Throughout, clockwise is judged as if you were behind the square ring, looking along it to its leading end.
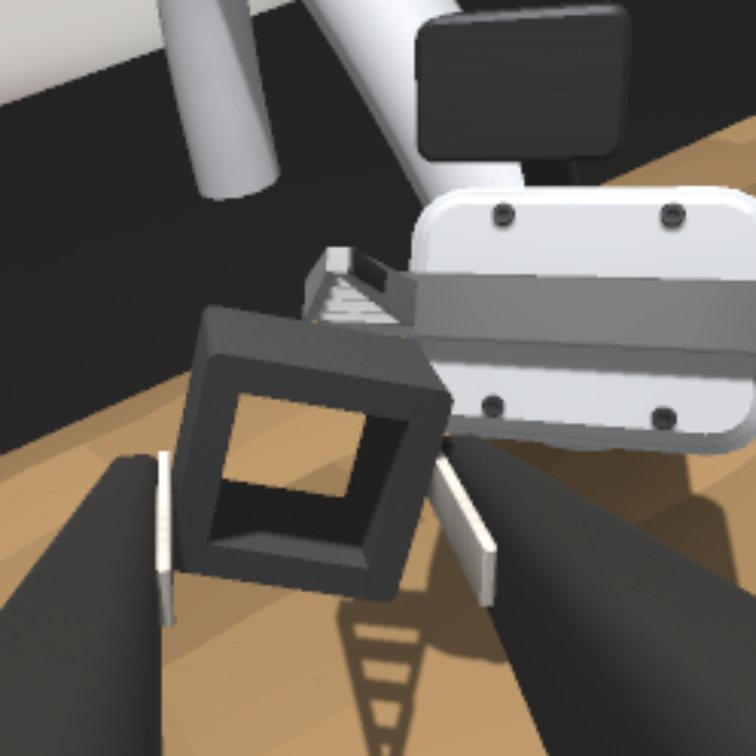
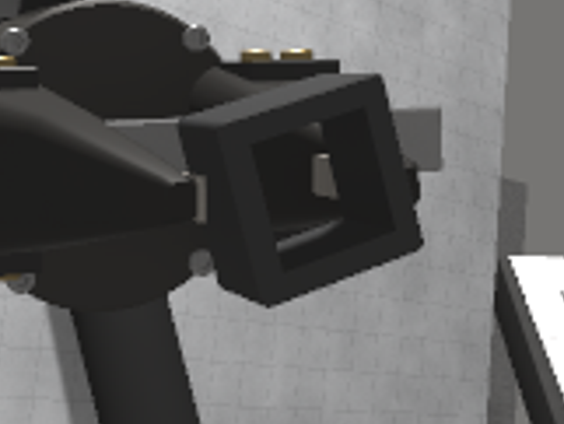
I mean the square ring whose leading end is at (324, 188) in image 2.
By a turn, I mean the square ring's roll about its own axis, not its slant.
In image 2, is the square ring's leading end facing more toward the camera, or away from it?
Toward

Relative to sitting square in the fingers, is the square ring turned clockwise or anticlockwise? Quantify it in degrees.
Clockwise, 14 degrees

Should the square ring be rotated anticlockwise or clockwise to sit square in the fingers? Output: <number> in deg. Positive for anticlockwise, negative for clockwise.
14
